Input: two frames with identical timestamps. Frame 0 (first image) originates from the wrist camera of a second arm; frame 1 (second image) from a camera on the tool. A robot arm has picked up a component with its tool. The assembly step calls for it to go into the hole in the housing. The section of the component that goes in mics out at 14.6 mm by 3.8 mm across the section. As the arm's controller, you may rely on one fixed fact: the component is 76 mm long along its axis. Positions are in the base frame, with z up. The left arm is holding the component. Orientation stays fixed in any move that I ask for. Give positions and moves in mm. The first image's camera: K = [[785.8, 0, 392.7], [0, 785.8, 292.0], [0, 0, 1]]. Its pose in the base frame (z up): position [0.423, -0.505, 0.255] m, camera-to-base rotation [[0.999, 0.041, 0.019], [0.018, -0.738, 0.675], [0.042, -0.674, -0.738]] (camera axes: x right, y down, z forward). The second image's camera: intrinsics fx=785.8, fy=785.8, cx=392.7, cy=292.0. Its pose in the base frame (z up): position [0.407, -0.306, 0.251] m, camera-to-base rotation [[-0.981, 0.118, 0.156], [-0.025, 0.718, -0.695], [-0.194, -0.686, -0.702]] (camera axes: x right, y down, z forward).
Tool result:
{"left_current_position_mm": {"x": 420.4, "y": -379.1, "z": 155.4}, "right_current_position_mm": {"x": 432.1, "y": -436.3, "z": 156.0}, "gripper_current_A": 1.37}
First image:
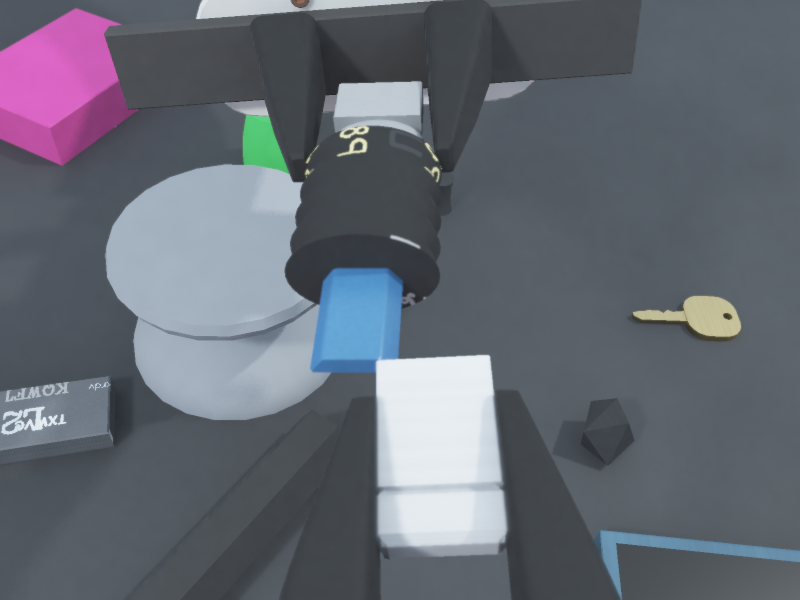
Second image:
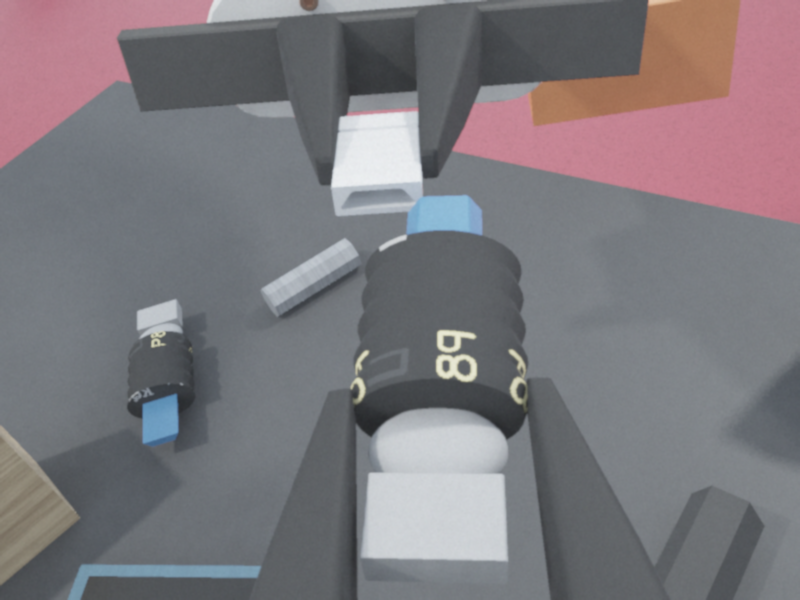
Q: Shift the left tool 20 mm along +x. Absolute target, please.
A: {"x": 440.4, "y": -379.1, "z": 155.4}
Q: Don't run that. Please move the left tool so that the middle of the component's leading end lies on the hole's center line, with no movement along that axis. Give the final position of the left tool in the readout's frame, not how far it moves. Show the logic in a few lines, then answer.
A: Now at {"x": 420.4, "y": -379.1, "z": 155.4}
Move by {"x": 13.0, "y": 0.3, "z": 2.2}
x: 420.4 + 13.0 = 433.4
y: -379.1 + 0.3 = -378.8
z: 155.4 + 2.2 = 157.6
Answer: {"x": 433.4, "y": -378.8, "z": 157.6}
